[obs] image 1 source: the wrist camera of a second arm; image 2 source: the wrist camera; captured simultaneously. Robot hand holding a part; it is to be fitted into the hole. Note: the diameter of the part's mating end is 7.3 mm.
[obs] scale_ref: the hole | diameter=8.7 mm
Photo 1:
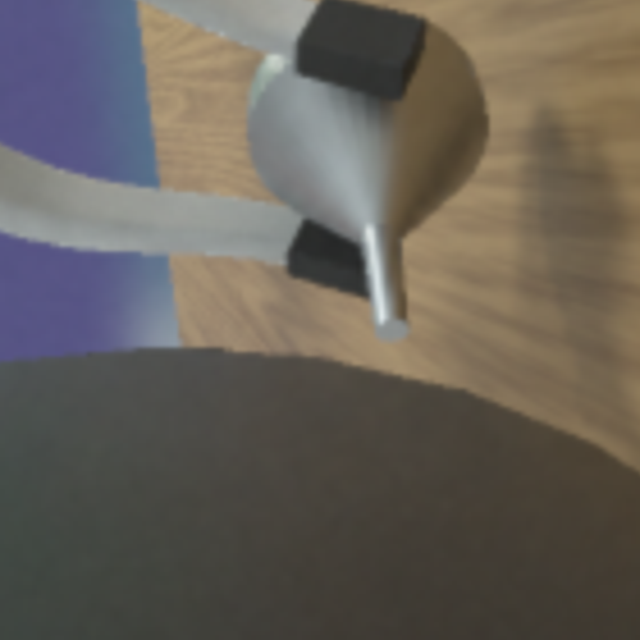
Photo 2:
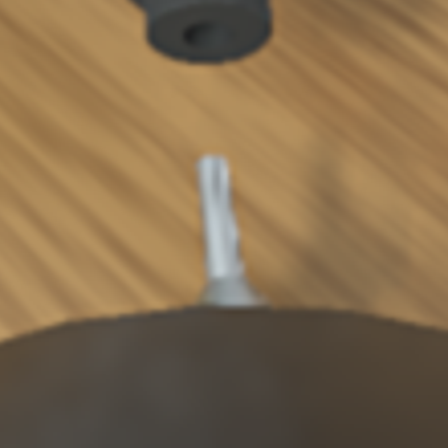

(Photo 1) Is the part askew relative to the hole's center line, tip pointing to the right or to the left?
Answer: left

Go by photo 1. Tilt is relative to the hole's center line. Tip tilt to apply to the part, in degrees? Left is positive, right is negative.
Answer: -2°

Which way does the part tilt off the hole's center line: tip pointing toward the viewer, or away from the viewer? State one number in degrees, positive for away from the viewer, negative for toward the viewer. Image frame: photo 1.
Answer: -5

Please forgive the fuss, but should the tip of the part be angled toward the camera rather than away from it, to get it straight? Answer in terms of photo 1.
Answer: No

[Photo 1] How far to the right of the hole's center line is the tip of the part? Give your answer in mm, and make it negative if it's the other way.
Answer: 32.3

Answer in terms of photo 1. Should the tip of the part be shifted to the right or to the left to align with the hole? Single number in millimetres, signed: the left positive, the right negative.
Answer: 32.3
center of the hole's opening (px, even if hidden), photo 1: (203, 383)
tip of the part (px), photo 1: (391, 330)
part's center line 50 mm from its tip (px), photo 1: (370, 147)
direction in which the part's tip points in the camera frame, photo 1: [-0.04, 0.63, -0.78]
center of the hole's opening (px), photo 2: (208, 35)
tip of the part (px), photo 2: (211, 161)
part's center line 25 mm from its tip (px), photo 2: (227, 289)
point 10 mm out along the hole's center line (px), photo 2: (210, 89)
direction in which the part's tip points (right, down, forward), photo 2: [-0.12, -0.92, 0.37]
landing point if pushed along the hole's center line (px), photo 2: (209, 120)
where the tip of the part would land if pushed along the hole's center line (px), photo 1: (397, 371)
